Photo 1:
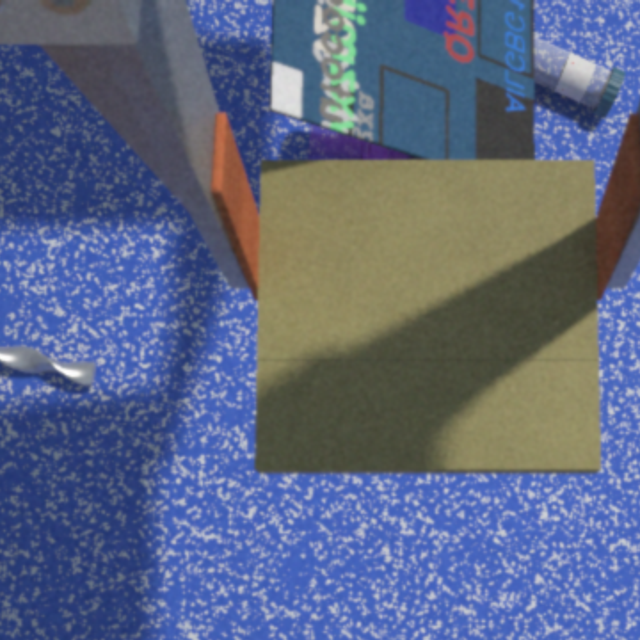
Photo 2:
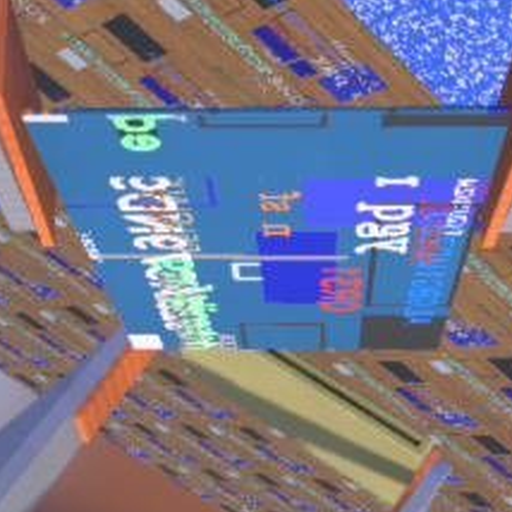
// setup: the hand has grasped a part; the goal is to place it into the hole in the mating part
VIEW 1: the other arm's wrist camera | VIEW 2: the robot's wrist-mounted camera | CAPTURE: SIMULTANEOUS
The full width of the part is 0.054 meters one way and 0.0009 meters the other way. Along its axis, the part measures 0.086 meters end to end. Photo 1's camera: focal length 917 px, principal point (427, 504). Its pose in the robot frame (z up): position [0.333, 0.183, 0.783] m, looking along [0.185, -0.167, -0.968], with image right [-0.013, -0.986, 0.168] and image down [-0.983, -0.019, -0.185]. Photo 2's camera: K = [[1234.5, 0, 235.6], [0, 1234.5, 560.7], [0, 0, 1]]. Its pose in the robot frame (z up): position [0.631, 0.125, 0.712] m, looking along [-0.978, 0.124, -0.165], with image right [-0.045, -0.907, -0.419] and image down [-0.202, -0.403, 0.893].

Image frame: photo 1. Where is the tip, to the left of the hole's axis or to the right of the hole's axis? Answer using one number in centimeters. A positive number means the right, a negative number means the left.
-0.25
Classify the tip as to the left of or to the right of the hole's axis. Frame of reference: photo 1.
Left
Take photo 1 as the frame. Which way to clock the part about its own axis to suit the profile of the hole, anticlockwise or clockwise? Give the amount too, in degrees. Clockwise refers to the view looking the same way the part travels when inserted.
Clockwise, 33°
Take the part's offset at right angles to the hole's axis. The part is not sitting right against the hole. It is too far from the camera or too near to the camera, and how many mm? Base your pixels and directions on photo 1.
Too far from the camera, by 1.4 mm.
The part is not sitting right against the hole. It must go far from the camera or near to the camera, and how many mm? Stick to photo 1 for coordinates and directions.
Near to the camera, by 1.4 mm.
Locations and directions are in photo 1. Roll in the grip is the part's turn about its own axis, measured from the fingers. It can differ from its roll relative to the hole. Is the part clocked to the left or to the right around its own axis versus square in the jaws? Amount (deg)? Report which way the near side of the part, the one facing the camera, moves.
Left, 1°
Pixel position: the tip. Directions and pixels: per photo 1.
(413, 155)
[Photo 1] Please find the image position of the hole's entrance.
(427, 164)
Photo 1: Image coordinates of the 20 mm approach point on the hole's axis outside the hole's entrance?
(427, 56)
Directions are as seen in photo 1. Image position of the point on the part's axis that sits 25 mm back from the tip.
(415, 23)
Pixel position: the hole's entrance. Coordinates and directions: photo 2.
(292, 364)
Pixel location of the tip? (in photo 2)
(285, 347)
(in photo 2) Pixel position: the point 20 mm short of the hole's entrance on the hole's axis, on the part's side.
(289, 328)
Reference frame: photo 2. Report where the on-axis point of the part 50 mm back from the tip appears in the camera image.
(274, 237)
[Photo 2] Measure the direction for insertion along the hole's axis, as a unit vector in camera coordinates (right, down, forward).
[0.08, 0.13, 0.99]
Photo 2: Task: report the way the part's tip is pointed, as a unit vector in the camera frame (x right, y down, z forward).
[0.07, 0.13, 0.99]
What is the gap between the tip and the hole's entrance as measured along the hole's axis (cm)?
0.22 cm
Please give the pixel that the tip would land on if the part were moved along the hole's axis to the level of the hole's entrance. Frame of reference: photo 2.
(285, 350)
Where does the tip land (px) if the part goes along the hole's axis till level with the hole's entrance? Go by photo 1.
(413, 168)
